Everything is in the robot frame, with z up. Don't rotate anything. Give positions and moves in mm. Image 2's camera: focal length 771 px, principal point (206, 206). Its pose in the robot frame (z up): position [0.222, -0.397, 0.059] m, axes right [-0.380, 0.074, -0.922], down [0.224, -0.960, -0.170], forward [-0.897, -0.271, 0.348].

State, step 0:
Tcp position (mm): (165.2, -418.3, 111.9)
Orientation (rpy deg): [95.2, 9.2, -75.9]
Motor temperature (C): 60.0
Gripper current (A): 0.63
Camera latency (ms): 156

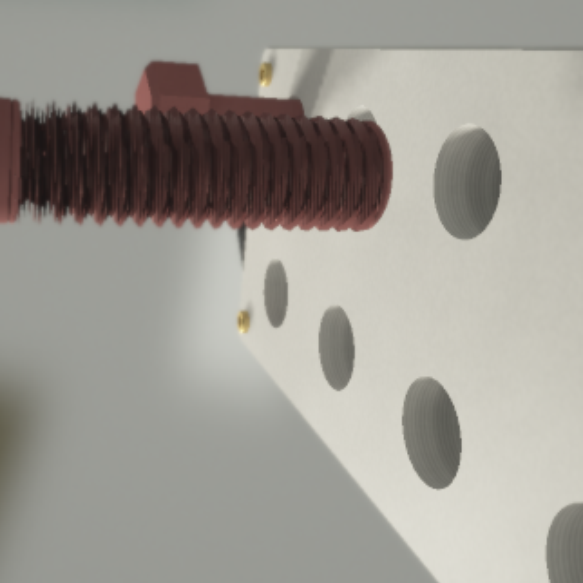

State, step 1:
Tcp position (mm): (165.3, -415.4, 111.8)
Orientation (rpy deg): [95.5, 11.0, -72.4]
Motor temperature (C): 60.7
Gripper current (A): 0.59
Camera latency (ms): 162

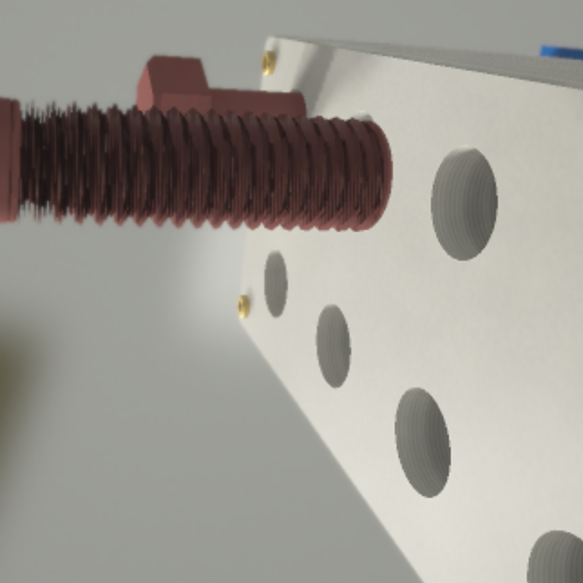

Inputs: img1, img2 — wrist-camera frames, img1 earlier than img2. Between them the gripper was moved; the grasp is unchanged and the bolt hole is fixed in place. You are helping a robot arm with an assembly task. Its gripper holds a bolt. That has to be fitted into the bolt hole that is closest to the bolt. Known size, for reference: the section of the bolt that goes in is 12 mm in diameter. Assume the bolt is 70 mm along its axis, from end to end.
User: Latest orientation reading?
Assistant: [95.5, 11.0, -72.4]
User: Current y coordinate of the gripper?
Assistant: -415.4
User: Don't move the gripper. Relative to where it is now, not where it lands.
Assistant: (0.0, 0.0, 0.0)
